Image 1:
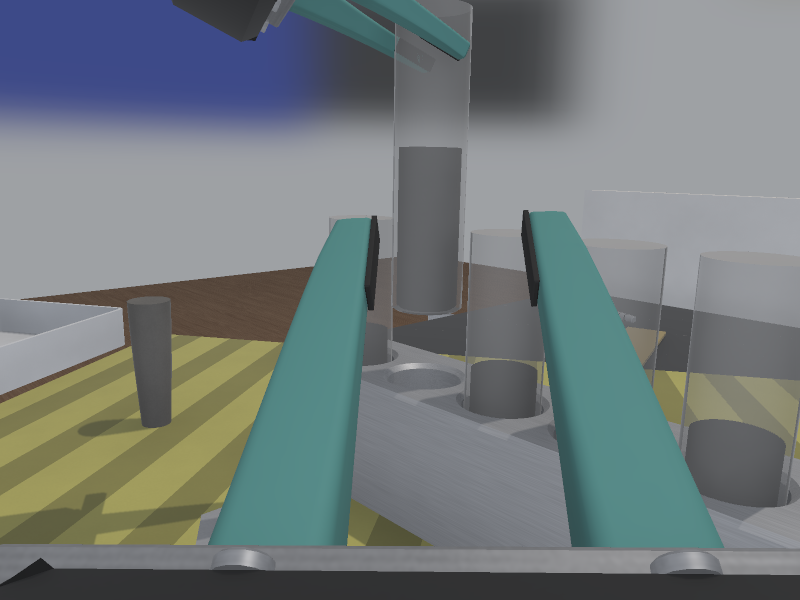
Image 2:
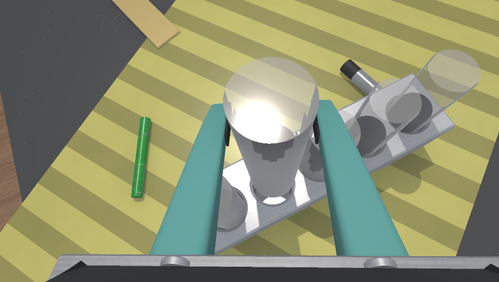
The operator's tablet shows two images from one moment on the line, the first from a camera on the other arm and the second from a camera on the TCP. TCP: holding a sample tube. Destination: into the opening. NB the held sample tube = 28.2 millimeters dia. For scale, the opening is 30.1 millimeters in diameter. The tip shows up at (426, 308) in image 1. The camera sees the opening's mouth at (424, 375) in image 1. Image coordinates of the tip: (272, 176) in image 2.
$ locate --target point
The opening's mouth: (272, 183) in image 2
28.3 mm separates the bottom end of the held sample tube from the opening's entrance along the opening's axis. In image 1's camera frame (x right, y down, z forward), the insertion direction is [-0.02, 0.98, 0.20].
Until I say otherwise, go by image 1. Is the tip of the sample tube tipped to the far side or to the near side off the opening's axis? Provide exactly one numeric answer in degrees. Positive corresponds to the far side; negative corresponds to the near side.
-0.1

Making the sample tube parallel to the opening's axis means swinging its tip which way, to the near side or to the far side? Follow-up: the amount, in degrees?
far side, 0.1°

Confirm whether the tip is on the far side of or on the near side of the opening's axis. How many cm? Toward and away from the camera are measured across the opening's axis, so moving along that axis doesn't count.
near side, 0.04 cm
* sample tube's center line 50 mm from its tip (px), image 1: (429, 181)
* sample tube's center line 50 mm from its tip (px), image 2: (272, 155)
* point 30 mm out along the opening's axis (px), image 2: (272, 175)
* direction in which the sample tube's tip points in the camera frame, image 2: [0.09, 0.32, 0.94]
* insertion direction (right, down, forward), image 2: [0.08, 0.32, 0.94]
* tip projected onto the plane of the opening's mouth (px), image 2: (272, 183)
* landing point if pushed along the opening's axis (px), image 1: (424, 375)

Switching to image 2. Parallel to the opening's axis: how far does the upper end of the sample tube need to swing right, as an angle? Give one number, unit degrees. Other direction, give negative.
0.1
